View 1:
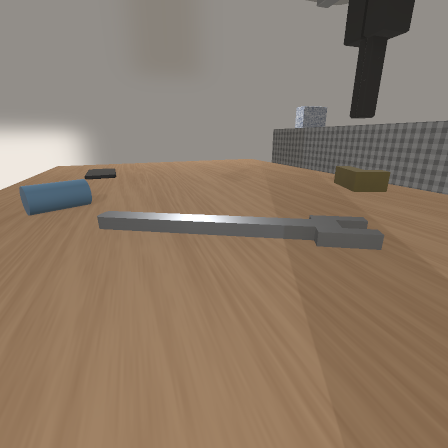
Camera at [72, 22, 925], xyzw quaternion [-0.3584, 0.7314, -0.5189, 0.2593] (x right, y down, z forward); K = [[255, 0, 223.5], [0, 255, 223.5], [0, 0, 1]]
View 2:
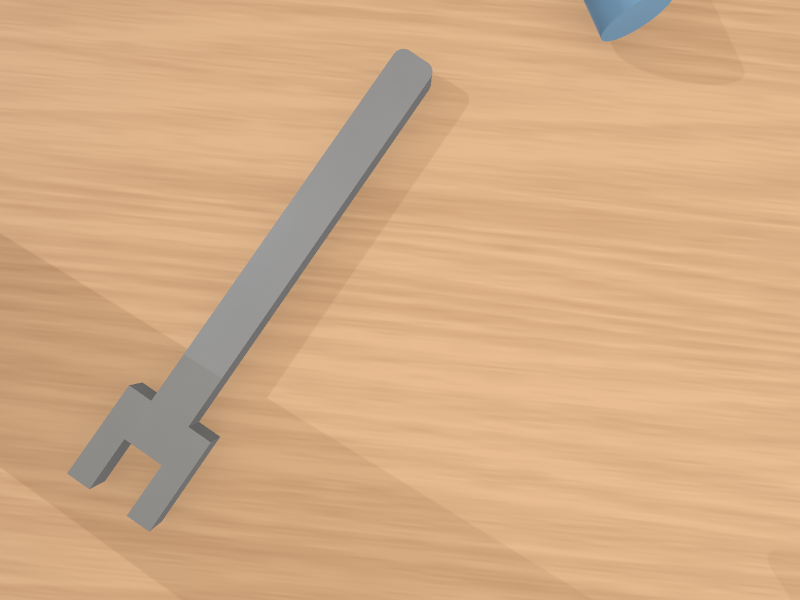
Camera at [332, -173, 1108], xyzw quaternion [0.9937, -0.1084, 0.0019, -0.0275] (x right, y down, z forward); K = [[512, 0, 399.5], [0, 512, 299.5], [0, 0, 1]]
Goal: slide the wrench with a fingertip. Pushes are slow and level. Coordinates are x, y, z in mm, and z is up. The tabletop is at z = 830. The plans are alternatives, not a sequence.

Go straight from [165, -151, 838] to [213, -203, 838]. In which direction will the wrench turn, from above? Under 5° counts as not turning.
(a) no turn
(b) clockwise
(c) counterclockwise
c

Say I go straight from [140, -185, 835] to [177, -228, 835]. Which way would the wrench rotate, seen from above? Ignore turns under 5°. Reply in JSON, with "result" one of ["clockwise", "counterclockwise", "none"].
{"result": "counterclockwise"}

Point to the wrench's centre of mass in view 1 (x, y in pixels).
[238, 225]
